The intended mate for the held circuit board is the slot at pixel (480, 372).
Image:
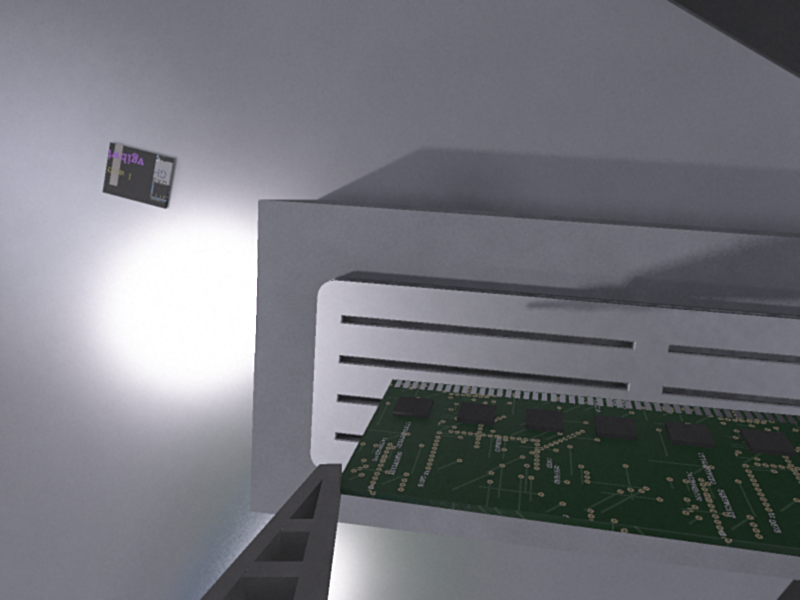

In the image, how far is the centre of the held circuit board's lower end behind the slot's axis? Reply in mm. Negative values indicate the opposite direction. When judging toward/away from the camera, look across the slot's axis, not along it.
-2.4
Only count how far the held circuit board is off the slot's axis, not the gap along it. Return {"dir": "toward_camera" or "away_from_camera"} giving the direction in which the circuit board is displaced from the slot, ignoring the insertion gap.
{"dir": "toward_camera"}
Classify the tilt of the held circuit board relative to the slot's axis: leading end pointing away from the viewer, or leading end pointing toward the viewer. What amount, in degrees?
Toward, 7.1°
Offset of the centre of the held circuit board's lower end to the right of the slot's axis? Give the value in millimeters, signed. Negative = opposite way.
24.8
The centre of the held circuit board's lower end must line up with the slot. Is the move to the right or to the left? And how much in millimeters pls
Left, 24.8 mm
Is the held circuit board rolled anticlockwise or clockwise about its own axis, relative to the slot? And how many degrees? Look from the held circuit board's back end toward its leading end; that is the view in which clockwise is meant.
Anticlockwise, 3.4°
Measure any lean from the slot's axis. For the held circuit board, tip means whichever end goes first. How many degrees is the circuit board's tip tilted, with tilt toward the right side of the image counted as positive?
9.5°
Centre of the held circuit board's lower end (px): [587, 399]
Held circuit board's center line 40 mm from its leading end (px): [602, 515]
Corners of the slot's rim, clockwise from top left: [345, 356], [622, 383], [621, 389], [345, 362]
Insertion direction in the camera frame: [0.11, -0.16, 0.98]
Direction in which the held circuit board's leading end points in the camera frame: [0.23, -0.32, 0.92]
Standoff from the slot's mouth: 52.0 mm
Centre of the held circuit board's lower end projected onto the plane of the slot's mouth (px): [555, 344]
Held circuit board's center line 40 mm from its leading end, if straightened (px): [636, 481]
